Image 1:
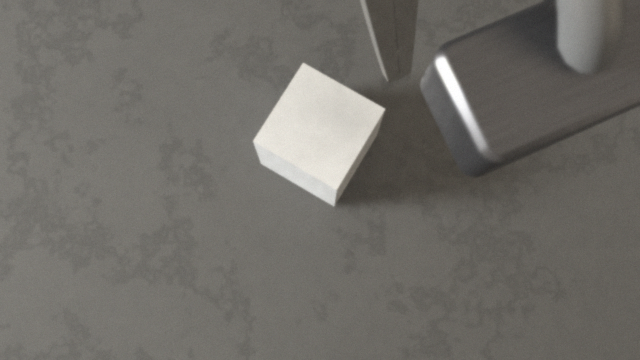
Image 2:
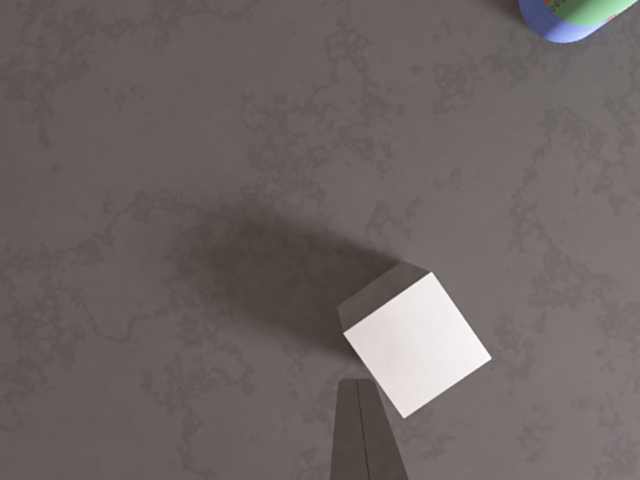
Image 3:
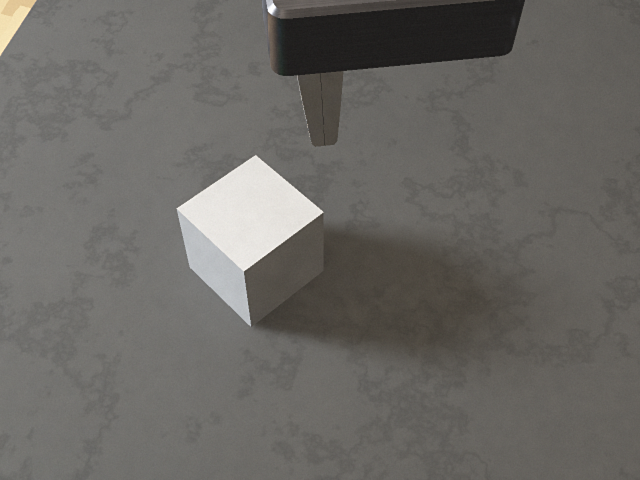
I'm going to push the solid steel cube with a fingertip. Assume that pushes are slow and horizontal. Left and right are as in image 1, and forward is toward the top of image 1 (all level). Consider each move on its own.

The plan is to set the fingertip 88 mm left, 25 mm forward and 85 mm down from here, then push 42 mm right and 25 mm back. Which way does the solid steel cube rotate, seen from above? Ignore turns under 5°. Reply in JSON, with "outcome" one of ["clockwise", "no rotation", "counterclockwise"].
{"outcome": "no rotation"}

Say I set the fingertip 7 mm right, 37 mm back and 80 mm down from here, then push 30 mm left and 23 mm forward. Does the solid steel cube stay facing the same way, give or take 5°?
Yes

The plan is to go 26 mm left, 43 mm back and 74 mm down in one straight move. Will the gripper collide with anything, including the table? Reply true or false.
true

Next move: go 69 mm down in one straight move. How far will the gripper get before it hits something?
About 44 mm
